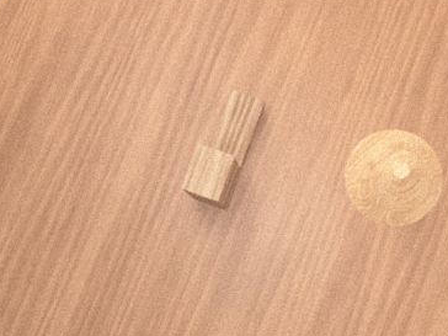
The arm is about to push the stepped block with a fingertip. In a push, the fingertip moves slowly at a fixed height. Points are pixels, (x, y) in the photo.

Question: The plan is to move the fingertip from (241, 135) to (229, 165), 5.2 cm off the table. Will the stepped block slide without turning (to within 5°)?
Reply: No
